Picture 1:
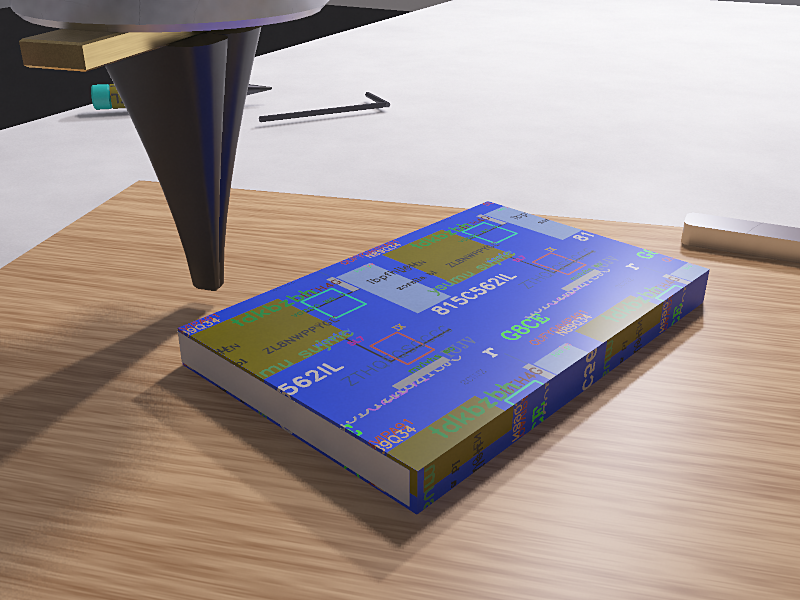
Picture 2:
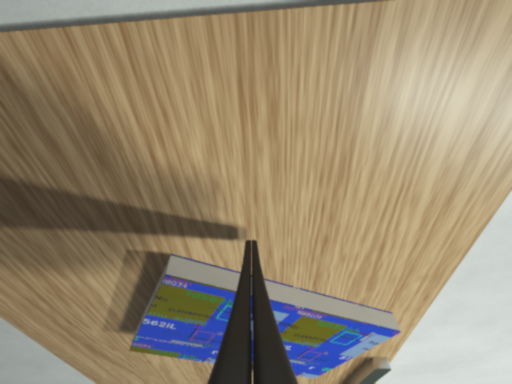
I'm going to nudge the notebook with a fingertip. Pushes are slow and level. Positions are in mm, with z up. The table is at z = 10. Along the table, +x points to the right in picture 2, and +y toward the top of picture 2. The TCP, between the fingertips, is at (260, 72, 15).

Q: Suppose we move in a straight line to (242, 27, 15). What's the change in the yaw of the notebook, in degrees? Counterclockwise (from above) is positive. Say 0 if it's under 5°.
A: 14

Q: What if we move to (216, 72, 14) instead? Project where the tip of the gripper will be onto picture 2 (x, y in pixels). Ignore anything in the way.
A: (144, 245)
